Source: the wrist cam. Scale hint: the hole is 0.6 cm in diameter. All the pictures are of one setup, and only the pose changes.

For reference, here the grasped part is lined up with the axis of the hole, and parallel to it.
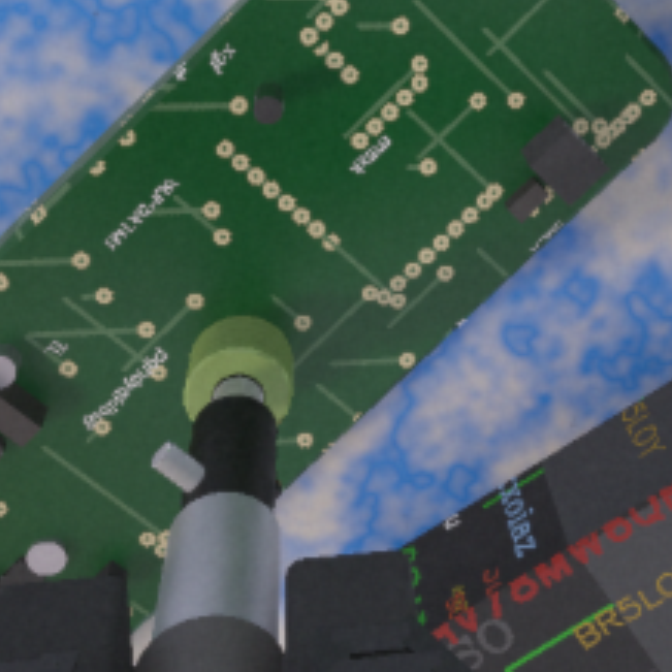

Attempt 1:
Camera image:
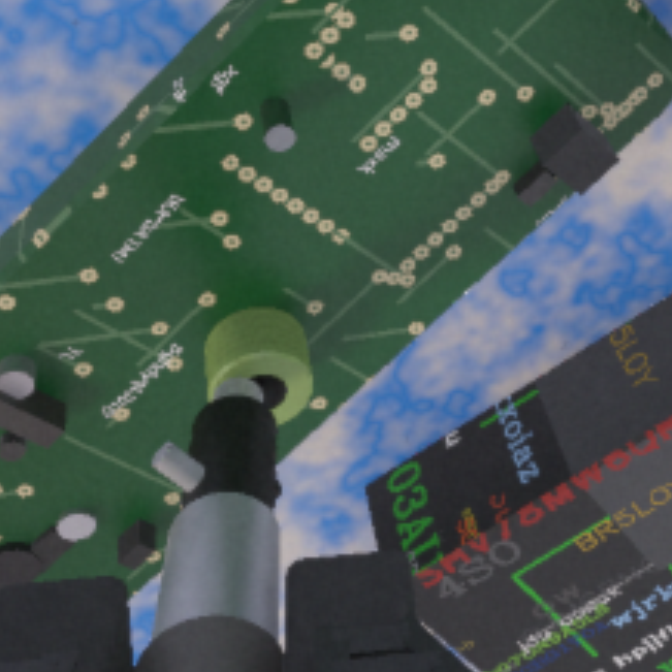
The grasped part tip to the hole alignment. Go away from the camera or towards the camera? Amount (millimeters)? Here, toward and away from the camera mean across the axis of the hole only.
1.7 mm away

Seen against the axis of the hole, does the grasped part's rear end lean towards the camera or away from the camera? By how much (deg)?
14 degrees towards
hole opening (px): (261, 393)
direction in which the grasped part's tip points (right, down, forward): [-0.15, -0.26, 0.95]

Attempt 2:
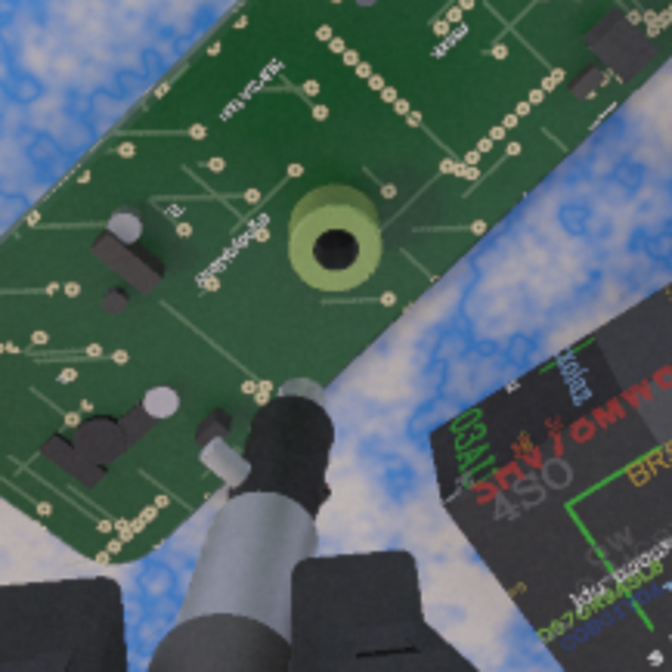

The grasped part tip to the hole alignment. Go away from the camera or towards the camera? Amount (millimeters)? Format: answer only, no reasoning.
9.0 mm towards

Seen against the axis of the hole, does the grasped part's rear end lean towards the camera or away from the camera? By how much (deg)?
0 degrees
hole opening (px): (336, 249)
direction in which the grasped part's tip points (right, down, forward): [-0.01, -0.25, 0.97]

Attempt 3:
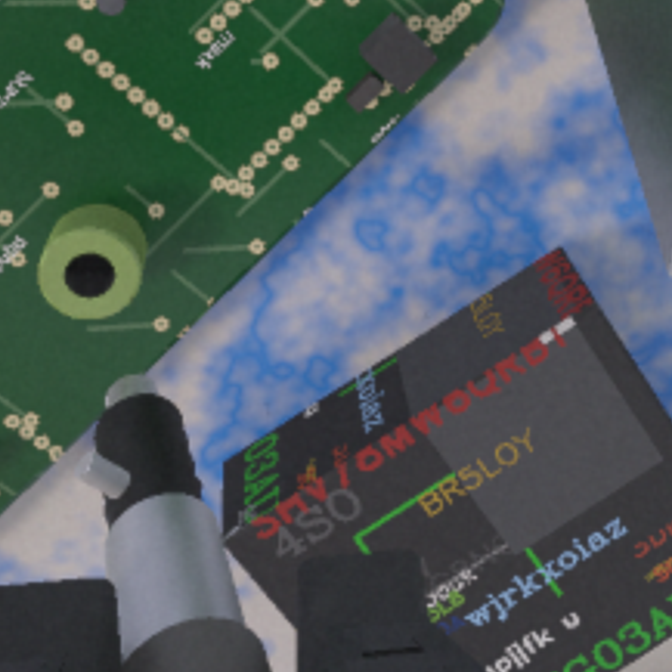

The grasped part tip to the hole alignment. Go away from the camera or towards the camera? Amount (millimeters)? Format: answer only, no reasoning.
5.7 mm towards
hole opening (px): (89, 275)
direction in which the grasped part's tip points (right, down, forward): [-0.37, -0.29, 0.88]

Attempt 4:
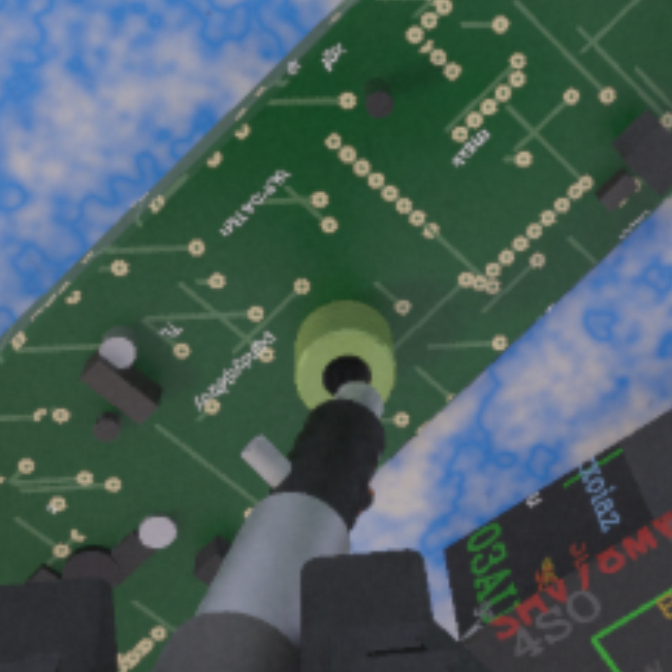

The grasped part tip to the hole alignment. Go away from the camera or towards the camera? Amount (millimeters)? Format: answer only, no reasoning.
0.6 mm away

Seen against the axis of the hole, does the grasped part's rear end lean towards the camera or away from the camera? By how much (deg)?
2 degrees towards
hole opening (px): (346, 377)
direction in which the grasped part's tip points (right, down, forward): [0.13, -0.24, 0.96]

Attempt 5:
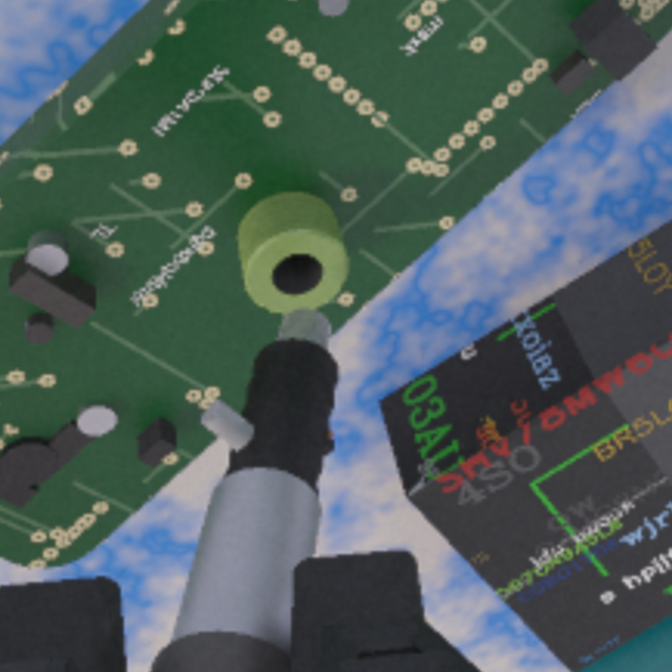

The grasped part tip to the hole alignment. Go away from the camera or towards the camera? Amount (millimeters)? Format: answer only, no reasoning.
2.1 mm towards

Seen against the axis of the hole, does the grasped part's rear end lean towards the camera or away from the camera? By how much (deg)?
3 degrees towards
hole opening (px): (297, 274)
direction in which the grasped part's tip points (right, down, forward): [0.01, -0.47, 0.88]

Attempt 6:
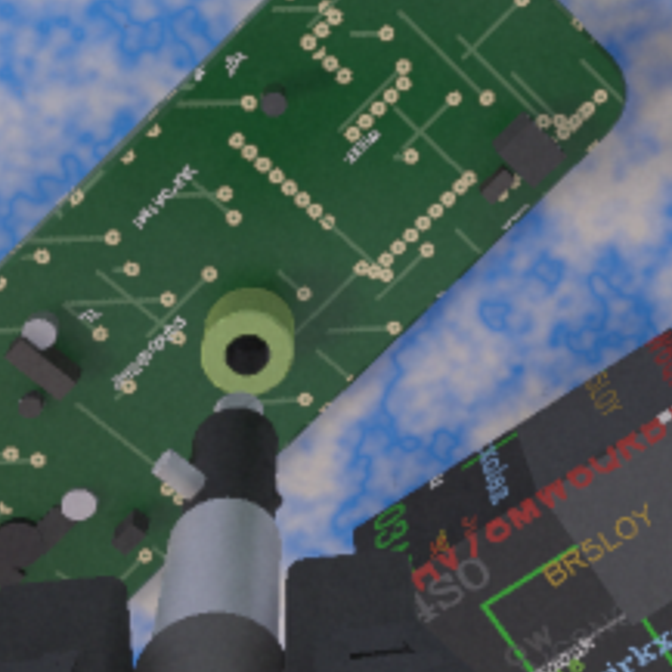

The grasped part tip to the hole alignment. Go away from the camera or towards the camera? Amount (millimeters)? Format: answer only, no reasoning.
3.0 mm away

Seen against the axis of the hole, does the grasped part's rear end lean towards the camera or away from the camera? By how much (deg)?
0 degrees
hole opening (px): (247, 354)
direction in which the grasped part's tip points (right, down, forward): [-0.15, -0.21, 0.97]

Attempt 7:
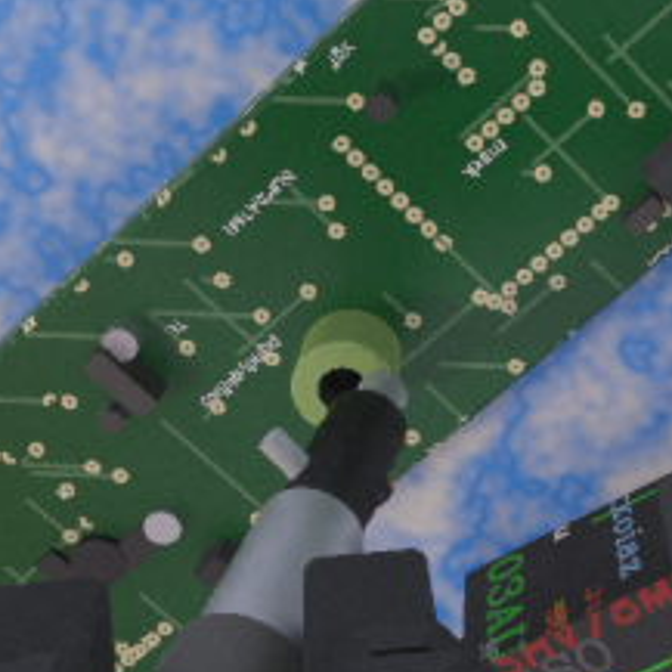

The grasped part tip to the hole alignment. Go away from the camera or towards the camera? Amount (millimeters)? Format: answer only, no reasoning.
1.6 mm away

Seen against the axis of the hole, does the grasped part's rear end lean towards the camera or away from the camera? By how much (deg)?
3 degrees away
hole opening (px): (343, 390)
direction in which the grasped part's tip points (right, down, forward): [0.19, -0.28, 0.94]
